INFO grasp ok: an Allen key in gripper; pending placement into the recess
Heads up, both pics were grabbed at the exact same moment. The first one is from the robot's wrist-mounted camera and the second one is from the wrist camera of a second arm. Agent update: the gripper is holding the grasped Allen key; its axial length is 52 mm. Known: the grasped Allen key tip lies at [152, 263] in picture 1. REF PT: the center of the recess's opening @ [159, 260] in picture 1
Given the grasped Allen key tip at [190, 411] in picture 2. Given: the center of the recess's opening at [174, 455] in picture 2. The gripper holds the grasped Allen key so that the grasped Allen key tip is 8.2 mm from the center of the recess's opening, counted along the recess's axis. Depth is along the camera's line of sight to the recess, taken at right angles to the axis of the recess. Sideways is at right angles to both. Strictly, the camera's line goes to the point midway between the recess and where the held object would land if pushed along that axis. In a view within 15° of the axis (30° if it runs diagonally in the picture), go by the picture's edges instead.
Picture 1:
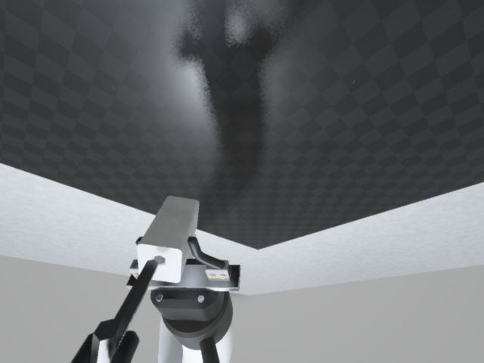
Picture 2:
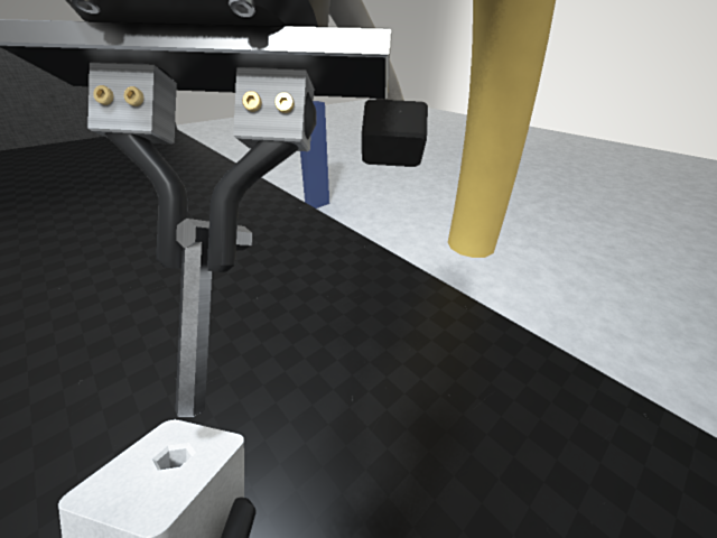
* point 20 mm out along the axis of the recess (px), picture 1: [146, 289]
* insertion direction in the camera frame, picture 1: [0.02, -0.46, 0.89]
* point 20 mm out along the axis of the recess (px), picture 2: [170, 383]
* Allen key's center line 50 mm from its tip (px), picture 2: [198, 228]
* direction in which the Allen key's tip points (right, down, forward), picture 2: [-0.08, 1.00, 0.06]
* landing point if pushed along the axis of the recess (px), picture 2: [191, 438]
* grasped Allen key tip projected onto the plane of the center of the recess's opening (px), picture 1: [158, 252]
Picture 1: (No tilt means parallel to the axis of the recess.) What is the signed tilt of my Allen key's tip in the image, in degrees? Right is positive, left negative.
2°
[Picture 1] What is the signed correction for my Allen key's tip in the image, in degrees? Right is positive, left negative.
-2°
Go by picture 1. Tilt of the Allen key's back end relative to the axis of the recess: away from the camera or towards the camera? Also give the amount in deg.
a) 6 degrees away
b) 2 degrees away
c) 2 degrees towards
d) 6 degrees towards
d
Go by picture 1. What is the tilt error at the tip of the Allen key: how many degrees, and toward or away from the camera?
6° away from the camera
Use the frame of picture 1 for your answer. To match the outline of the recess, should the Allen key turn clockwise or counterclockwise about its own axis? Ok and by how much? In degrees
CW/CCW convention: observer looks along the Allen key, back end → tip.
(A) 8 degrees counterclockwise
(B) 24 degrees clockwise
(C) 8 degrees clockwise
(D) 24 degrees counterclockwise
A
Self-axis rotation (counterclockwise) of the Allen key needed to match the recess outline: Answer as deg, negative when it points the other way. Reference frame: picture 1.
8
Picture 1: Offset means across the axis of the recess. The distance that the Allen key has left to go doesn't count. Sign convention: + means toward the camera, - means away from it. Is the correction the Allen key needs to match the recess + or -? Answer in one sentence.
The correction is -.
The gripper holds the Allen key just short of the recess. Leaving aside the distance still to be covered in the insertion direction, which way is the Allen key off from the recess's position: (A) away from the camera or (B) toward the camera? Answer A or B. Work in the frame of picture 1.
B
